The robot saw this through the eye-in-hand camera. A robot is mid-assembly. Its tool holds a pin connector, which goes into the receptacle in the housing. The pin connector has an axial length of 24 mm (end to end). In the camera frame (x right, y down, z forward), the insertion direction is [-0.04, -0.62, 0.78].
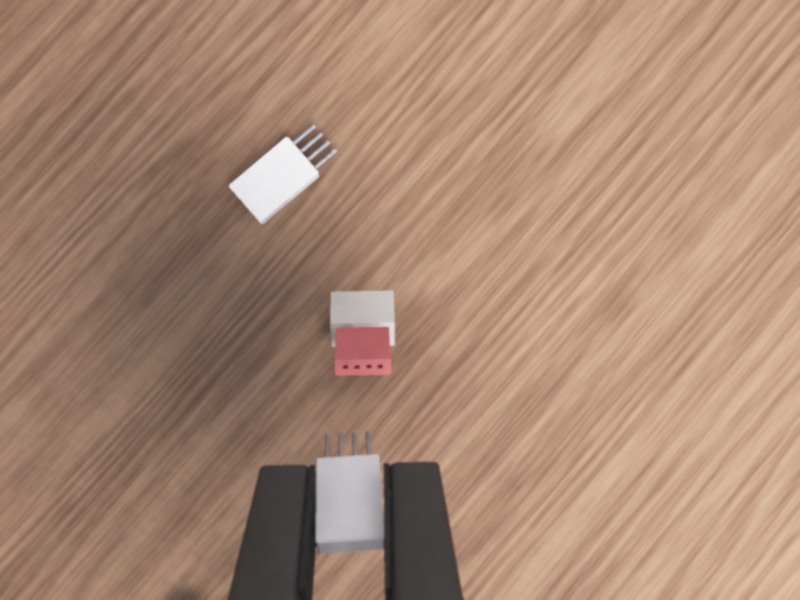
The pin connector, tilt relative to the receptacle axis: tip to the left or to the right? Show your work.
Tip at x=347, y=433
20 mm back along its center line: x=350, y=523
If it were straight, that would be at x=345, y=523
The difference has a component of 4.2 px to the right
At about 5.96 px/mm, that's 4.2 / 5.96 = 0.7 mm
Its rear end leans asin(0.7 / 20) = 2° that way, so its tip points to the left
So: Left

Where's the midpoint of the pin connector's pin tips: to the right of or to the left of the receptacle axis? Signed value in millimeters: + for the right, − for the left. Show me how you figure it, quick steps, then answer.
Tip at x=347, y=433, receptacle at x=362, y=367
Gap along the axis ≈ 25.4 mm
Pushed straight in, it lands at x=349, y=344
Its miss has a component of 13.6 px to the left
Scale that way ≈ 4.62 px/mm
Offset = 13.6 / 4.62 = 2.9 mm
So: -2.9

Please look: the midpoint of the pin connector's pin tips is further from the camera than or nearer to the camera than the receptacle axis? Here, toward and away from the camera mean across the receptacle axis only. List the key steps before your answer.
Tip at x=347, y=433, receptacle at x=362, y=367
Gap along the axis ≈ 25.4 mm
Pushed straight in, it lands at x=349, y=344
Its miss has a component of 22.9 px nearer to the camera
Scale that way ≈ 3.42 px/mm
Offset = 22.9 / 3.42 = 6.7 mm
So: Nearer

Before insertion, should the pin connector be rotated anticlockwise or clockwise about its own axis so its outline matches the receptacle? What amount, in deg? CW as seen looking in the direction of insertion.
1° clockwise
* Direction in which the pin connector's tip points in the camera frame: [-0.07, -0.62, 0.78]
